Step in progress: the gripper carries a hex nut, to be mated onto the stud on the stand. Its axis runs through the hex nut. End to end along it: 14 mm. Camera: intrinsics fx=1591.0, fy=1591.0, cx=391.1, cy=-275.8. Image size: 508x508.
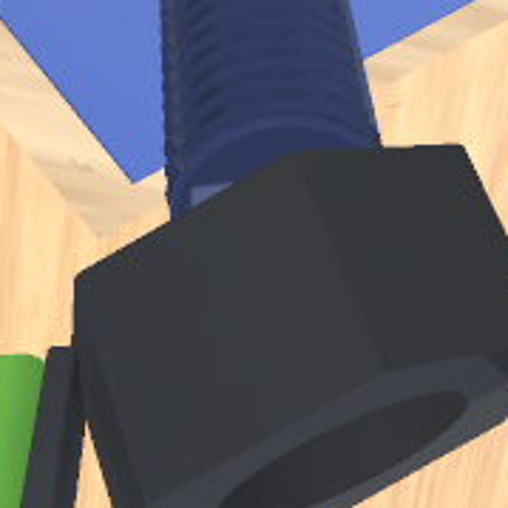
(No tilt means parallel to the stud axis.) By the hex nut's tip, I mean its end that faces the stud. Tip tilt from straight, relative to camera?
28.3° toward the camera.
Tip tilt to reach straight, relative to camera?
28.3° away from the camera.
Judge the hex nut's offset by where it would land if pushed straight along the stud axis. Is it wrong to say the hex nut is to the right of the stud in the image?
Yes
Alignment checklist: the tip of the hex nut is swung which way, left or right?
left
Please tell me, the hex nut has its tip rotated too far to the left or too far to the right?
Too far to the left.
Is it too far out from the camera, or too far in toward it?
Too far in toward the camera, 2.8 mm.
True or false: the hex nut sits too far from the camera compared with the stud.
False
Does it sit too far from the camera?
No.
